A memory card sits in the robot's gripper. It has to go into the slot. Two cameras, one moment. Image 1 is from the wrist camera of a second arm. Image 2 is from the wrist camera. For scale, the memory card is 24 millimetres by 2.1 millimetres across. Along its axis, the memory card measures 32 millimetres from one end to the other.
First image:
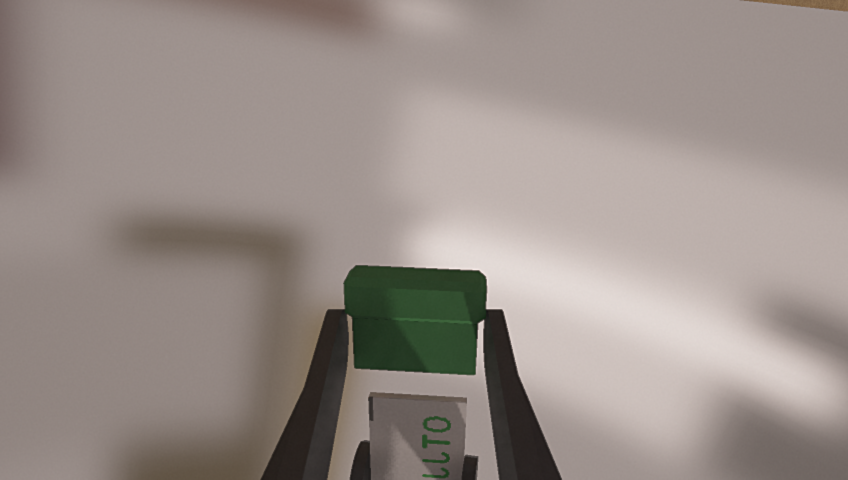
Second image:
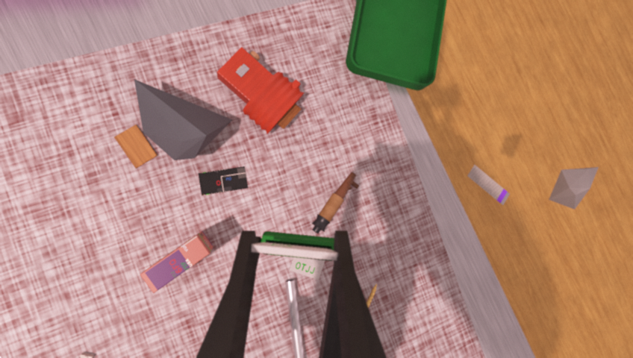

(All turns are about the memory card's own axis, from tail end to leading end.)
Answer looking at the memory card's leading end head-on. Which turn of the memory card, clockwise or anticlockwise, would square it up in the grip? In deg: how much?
6° clockwise
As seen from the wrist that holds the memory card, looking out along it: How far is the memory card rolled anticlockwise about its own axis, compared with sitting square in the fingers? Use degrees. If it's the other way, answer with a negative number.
-6
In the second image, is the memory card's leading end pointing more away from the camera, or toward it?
Away
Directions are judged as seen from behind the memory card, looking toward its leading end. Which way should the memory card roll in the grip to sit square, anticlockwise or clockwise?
Anticlockwise
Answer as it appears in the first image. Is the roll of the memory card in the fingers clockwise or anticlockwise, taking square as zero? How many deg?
6° anticlockwise
